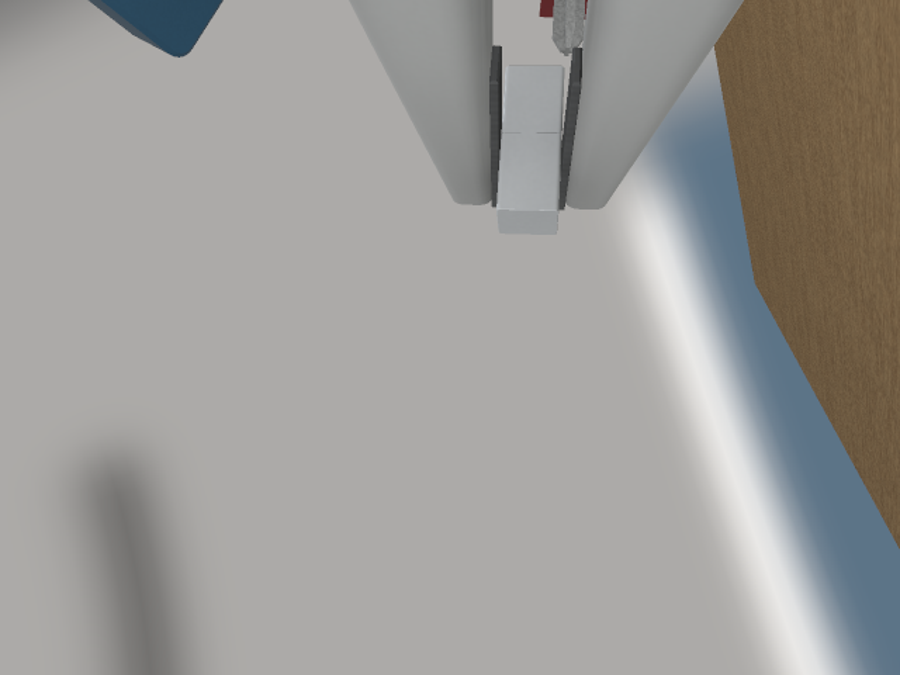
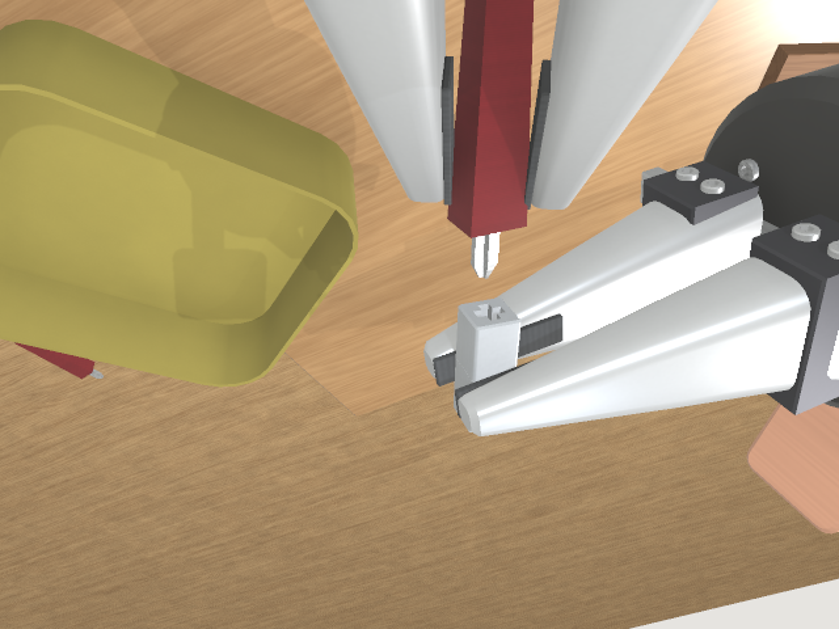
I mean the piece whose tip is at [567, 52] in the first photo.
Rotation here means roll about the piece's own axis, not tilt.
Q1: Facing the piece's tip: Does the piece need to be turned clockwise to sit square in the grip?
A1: no
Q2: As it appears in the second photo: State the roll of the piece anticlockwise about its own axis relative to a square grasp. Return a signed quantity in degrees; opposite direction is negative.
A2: +31
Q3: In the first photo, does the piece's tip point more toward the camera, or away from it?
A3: toward
